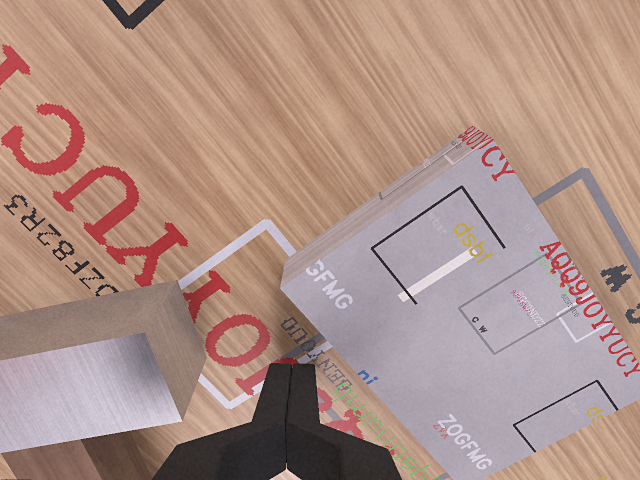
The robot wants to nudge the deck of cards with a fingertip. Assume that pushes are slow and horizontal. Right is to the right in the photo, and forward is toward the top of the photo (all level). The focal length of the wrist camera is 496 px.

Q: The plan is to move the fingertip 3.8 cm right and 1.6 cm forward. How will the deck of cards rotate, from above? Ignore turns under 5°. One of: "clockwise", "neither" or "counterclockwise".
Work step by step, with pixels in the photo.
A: The push goes from (292, 386) to (421, 343).
In the photo, it goes mostly right.
The center of mass is at (466, 323).
The push's line passes through the center of mass.
Pushing right, through the center of mass, slides it with almost no turn.
Answer: neither

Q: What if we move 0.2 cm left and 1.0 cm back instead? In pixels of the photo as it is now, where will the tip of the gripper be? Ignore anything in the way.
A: (287, 412)

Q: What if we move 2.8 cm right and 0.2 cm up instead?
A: (386, 390)

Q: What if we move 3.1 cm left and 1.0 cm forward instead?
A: (186, 357)

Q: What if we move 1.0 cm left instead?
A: (259, 386)
